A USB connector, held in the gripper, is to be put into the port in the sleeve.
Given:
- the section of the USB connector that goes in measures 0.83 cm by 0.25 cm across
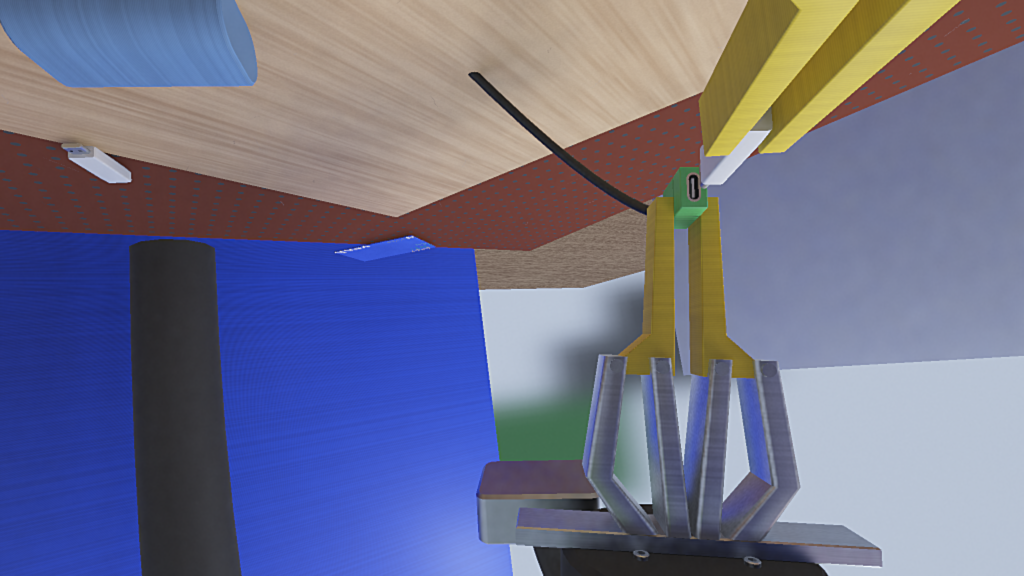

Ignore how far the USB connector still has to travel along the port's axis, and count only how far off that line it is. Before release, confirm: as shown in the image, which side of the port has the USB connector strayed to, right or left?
Left
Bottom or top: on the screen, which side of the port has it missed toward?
bottom
